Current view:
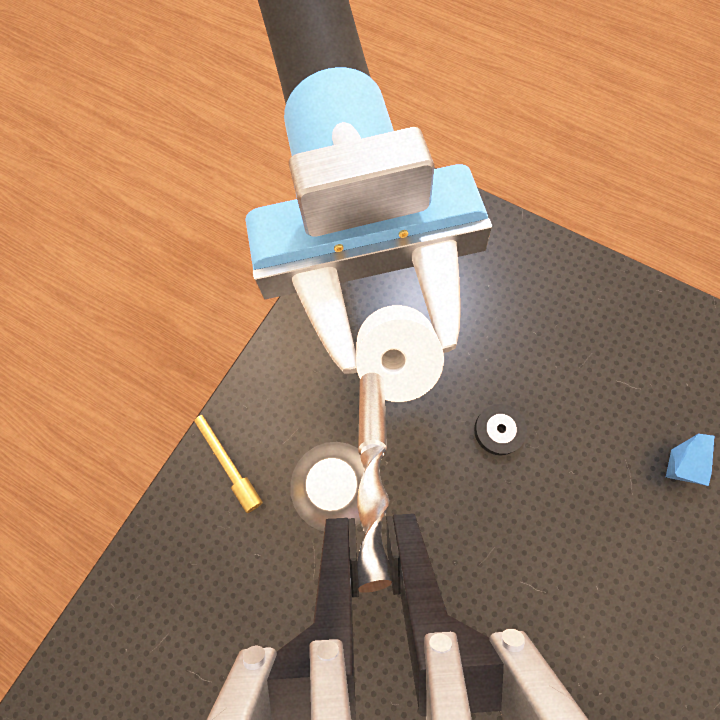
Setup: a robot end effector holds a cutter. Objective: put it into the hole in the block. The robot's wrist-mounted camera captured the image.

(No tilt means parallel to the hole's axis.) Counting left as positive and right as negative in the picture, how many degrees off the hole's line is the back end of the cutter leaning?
1.9°
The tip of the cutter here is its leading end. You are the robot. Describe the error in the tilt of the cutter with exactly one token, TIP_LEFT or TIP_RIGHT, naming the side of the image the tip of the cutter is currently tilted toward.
TIP_RIGHT
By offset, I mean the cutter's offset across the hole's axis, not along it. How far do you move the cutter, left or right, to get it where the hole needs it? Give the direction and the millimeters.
10 mm right
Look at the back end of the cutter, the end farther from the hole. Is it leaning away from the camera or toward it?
Away
